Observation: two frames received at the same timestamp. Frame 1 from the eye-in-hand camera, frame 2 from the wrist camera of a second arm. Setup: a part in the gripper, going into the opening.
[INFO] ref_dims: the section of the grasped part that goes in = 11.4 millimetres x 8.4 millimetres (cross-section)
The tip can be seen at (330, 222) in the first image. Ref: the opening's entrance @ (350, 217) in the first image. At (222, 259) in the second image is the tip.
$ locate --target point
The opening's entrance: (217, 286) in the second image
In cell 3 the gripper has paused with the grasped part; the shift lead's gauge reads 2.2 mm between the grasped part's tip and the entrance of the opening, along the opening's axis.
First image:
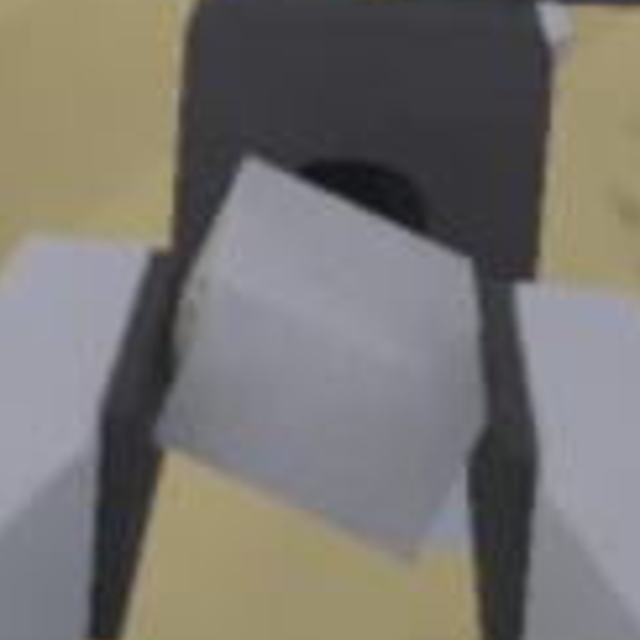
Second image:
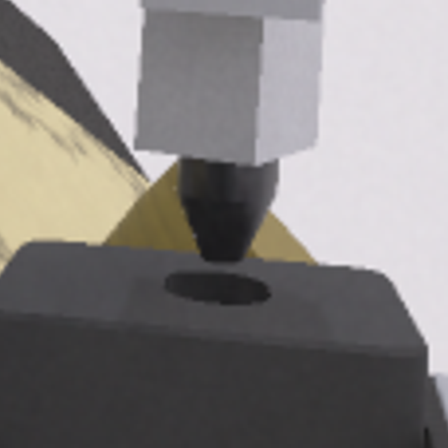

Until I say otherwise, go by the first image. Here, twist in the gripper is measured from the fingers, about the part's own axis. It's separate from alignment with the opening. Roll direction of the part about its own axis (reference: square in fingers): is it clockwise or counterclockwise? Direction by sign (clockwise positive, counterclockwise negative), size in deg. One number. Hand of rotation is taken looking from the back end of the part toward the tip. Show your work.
Across its tip, its midline runs from (304, 209) to (356, 234)
Square in the fingers, that would run from (302, 219) to (359, 224)
So it's rolled about 21° clockwise
=> +21

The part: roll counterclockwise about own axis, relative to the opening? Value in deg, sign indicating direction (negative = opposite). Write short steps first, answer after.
Across its tip, its midline runs from (304, 209) to (356, 234)
Matched to the opening, that would run from (302, 219) to (359, 224)
So it's rolled about 21° clockwise
=> -21

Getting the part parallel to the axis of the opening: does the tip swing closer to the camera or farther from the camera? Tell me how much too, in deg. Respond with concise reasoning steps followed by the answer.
If it were straight, the part would be seen about 22° from end-on
It's seen about 22° from end-on
Its back end leans 22 - 22 = 0°
=> 0°

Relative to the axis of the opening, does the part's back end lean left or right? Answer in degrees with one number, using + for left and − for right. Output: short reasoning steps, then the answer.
Tip at (330, 222)
30 mm back along its center line: (319, 406)
If it were straight, that would be at (319, 406)
The difference has a component of 0.0 px left
At about 15.7 px/mm, that's 0.0 / 15.7 = 0.0 mm
Its back end leans asin(0.0 / 30) = 0° that way
=> 0

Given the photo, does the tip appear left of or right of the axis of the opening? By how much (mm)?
Left, 1.6 mm
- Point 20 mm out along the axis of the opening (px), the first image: (347, 328)
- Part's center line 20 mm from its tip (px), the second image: (236, 39)
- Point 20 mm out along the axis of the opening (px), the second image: (231, 64)
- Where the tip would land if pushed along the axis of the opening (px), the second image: (221, 283)
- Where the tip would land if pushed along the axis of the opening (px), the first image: (331, 211)
